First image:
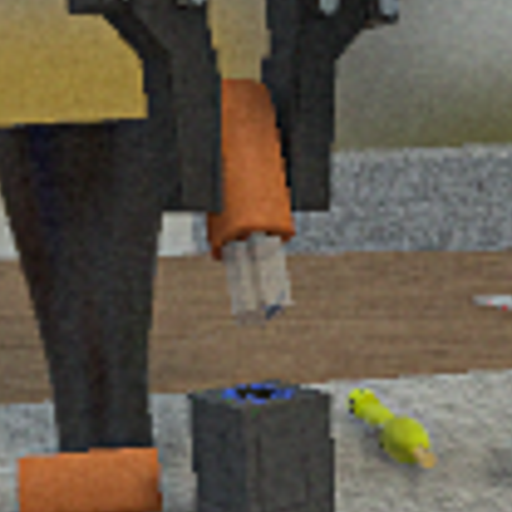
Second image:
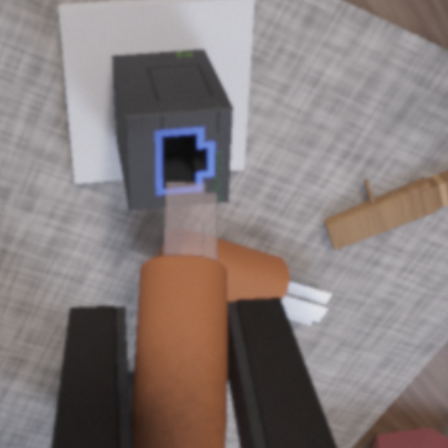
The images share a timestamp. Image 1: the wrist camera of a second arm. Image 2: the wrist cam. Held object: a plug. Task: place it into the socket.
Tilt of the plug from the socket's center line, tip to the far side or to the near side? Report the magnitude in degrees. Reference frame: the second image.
near side, 25°
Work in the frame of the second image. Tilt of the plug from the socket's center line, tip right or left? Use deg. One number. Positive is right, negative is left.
16
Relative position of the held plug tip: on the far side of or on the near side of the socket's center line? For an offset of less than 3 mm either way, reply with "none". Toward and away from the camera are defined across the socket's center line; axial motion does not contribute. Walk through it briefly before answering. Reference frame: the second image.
The second image: tip at (185, 198), socket at (179, 161)
The first image: tip at (263, 316), socket at (258, 392)
Let g be the gap along the axis, d the offset away from the second image's camera, and s the offset to the right in the second image
s ≈ -1.0 mm
In the second image it looks 6.6 mm out along the axis: 0.52 g + 0.86 d + 0.01 s = 6.6
In the first image it looks 14.8 mm out along the axis: 0.98 g + 0.14 d - 0.14 s = 14.8
Solving: g = 15.2 mm, d = -1.5 mm
Answer: none
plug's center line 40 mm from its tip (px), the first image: (233, 132)
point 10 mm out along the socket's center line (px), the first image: (256, 343)
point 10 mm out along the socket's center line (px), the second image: (187, 188)
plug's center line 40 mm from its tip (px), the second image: (178, 422)
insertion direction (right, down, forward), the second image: [-0.11, -0.58, 0.81]
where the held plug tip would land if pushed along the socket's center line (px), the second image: (172, 157)
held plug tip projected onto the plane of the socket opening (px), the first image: (267, 392)
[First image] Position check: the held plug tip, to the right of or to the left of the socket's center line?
right
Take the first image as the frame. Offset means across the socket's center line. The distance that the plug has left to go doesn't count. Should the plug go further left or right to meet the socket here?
left
